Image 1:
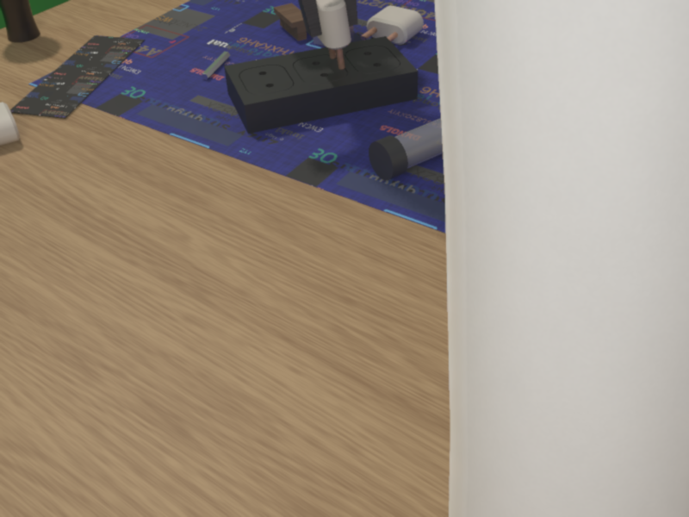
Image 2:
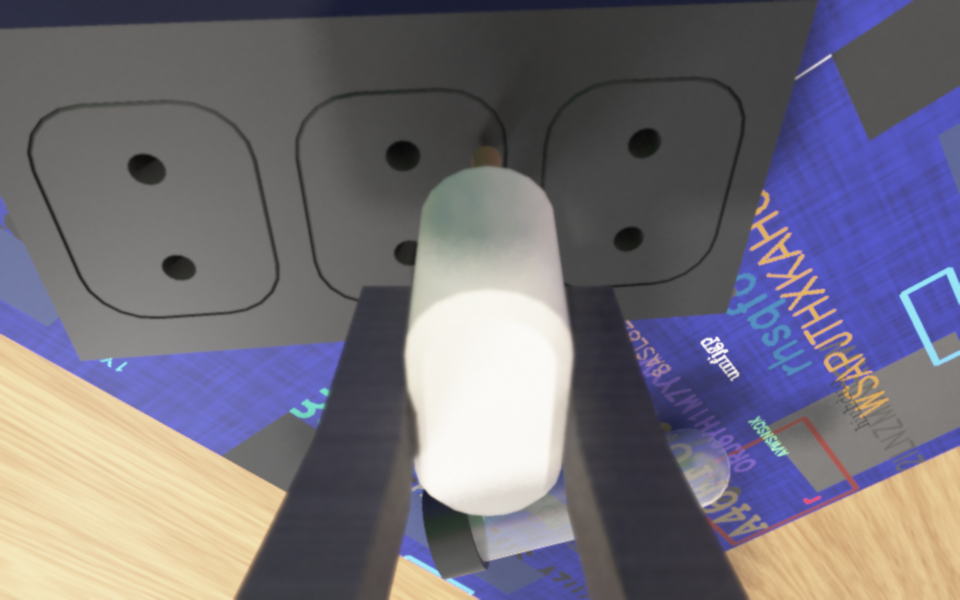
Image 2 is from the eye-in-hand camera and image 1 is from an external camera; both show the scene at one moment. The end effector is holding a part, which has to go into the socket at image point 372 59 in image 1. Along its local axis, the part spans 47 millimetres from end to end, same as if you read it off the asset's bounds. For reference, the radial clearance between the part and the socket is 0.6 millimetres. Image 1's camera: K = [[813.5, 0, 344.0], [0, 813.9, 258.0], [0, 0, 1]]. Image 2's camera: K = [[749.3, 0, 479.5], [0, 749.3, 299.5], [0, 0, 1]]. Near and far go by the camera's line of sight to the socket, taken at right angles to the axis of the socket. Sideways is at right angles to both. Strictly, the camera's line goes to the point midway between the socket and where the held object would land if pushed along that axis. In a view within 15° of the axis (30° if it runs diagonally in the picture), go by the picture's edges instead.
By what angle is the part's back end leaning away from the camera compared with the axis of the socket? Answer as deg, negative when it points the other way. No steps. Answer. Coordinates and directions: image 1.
0

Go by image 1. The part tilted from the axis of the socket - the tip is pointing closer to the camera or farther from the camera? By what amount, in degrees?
0°

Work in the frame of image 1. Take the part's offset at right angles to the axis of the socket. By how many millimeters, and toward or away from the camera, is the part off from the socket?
8 mm toward the camera.

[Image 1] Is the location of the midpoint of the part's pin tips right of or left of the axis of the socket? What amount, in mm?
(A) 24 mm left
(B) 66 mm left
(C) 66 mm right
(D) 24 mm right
A

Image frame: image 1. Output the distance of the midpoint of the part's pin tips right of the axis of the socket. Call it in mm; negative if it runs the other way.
-24

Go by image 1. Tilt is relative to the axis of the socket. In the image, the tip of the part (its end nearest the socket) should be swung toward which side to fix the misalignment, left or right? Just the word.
left

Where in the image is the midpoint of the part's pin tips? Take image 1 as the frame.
[337, 63]

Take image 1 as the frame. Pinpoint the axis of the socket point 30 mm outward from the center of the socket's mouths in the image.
[371, 18]

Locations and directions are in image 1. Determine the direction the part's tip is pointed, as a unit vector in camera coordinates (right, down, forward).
[0.15, 0.76, 0.64]

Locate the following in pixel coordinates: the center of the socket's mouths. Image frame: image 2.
[636, 193]

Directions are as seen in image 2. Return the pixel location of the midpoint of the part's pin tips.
[486, 209]

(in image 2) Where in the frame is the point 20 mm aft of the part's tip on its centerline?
[486, 283]

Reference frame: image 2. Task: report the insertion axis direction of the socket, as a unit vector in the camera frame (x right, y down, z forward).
[-0.11, -0.65, 0.75]

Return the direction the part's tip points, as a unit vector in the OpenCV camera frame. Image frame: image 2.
[0.00, -0.63, 0.78]

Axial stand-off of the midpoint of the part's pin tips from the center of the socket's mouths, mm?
2 mm

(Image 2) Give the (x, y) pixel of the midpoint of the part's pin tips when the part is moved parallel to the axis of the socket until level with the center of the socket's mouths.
[484, 202]

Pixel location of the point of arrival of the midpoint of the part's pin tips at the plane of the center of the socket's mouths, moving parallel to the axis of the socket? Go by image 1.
[337, 65]

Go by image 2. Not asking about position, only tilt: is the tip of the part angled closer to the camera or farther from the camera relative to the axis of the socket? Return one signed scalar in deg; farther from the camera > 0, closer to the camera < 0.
4

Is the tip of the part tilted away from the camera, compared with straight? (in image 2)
Yes
